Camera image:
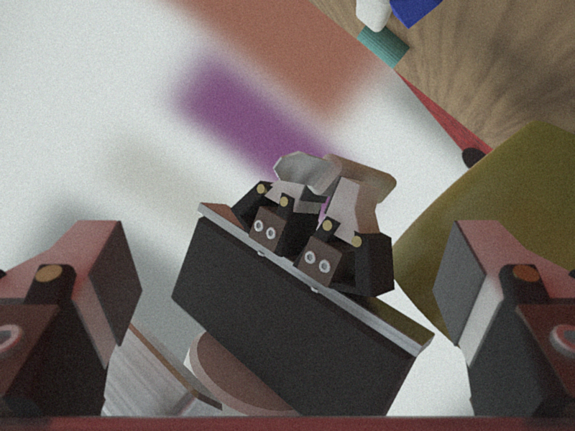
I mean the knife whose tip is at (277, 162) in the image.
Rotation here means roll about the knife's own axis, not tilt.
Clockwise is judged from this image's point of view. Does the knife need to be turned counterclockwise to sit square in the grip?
Yes
